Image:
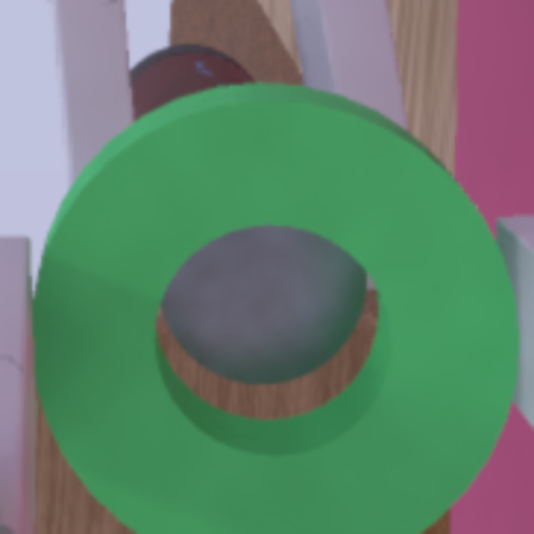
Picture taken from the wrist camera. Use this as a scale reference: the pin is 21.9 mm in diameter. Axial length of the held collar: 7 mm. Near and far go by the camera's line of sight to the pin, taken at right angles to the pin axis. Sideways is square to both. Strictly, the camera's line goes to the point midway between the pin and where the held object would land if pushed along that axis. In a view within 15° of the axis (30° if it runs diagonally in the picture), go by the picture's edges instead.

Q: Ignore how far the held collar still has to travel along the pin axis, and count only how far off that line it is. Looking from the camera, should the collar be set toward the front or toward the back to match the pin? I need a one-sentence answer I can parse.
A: It should be set toward the front.

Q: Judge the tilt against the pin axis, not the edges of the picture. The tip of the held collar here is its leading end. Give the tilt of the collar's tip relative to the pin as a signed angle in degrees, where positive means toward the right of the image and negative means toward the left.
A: +5°

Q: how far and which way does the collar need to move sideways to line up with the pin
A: 1.0 mm right

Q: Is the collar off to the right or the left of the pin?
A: It's off to the left.
